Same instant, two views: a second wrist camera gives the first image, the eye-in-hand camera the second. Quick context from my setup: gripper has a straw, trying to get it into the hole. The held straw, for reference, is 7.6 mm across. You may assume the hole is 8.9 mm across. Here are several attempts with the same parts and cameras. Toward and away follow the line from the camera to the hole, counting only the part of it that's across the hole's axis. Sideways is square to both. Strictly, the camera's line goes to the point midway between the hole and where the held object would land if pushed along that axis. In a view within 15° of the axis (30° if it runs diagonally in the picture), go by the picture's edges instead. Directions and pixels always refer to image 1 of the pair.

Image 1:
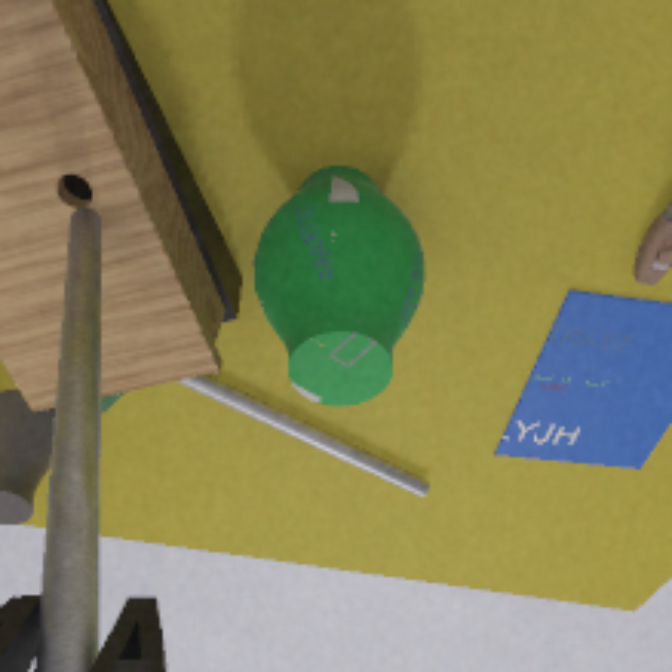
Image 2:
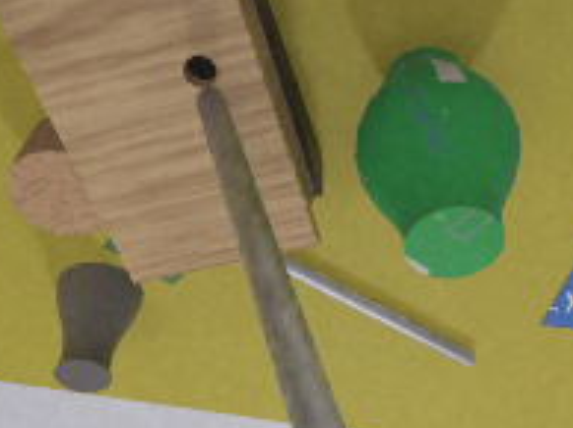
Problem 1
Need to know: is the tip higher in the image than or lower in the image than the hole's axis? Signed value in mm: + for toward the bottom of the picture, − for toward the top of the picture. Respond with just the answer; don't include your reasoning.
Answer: +6.7
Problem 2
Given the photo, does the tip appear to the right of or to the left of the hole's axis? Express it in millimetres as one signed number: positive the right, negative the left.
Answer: +2.4
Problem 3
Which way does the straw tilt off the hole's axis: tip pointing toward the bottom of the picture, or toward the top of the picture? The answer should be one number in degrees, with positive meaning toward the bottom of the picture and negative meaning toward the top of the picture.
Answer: +1
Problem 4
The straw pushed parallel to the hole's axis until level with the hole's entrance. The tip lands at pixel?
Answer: [89, 216]

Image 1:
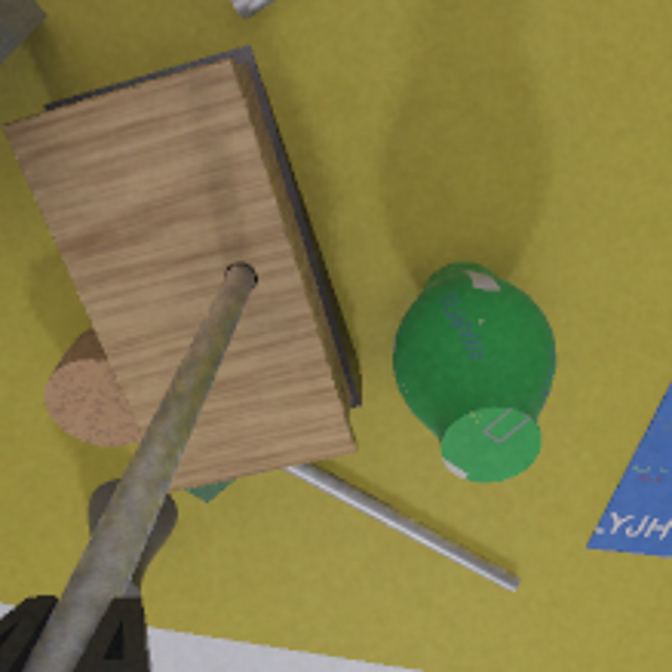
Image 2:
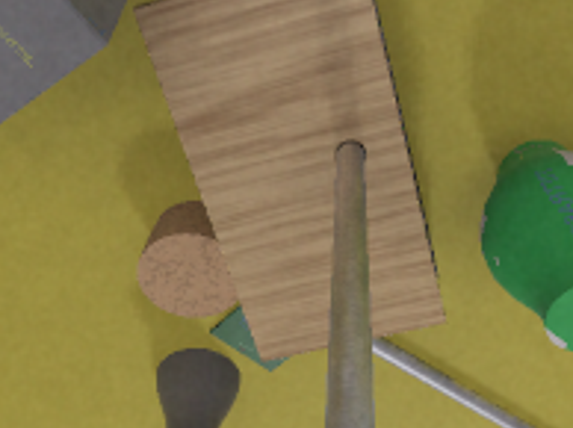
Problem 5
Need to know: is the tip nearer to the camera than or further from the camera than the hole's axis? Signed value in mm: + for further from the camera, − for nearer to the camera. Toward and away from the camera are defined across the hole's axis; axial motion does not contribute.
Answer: 0.0
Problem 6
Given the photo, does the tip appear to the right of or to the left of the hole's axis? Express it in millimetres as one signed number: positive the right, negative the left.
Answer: 0.0
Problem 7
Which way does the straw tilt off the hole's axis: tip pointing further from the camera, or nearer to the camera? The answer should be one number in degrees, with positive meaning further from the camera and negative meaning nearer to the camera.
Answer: 0
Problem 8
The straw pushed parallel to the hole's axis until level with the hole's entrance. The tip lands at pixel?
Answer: [241, 278]

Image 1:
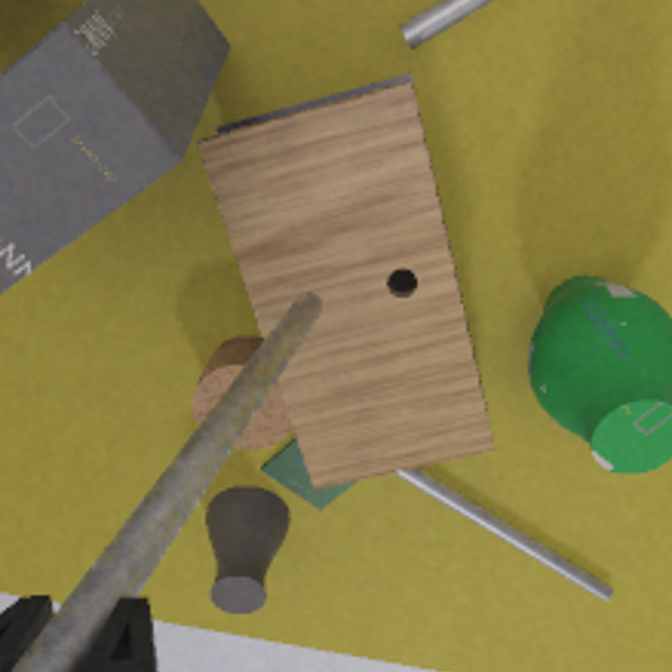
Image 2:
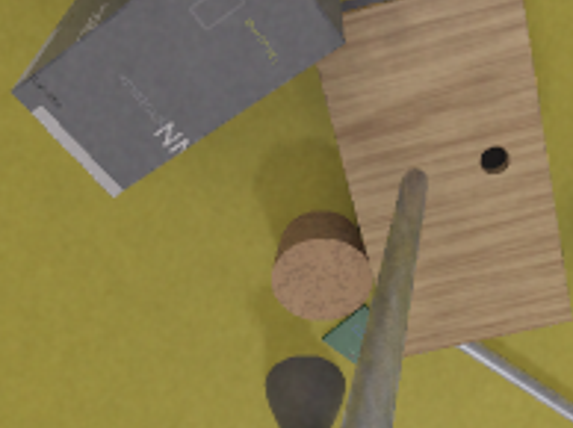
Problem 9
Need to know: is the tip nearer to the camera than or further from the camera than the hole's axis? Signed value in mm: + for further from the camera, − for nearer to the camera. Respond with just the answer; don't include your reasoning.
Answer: +4.0
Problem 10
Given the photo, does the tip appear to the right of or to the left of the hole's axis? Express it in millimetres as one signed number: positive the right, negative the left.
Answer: -24.9
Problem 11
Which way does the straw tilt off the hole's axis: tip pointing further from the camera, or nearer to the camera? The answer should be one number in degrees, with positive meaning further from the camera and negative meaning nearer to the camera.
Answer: -1
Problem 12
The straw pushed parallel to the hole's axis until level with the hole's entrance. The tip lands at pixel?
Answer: [315, 284]

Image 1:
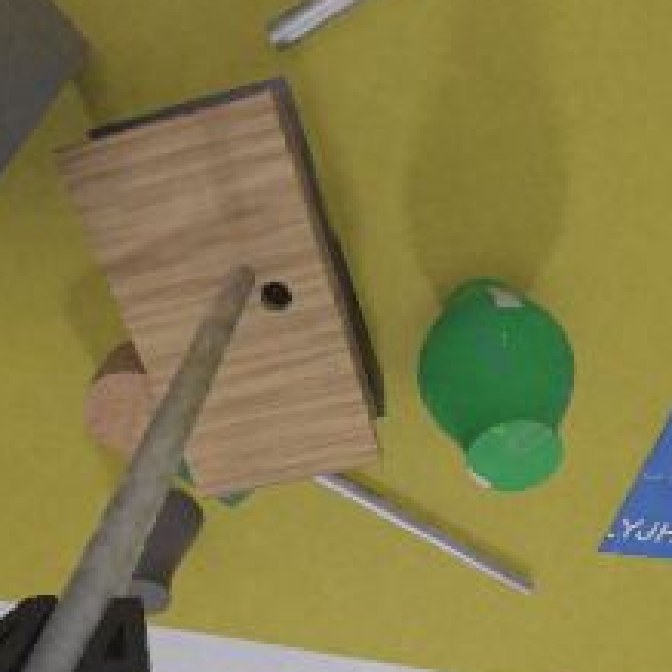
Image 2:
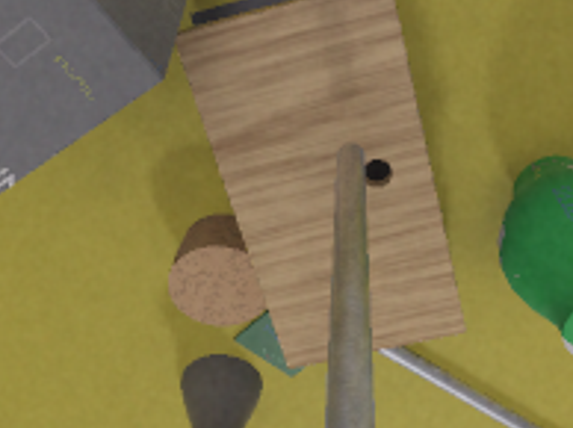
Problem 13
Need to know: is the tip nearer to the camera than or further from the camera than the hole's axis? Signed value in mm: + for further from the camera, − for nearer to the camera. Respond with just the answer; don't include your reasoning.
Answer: -4.5
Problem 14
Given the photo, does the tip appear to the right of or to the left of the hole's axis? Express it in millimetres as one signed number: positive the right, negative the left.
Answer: -10.6
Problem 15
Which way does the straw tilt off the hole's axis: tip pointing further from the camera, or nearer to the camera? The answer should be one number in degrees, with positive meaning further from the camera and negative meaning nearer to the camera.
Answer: 0
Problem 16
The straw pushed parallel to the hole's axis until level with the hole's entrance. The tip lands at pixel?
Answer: [245, 268]
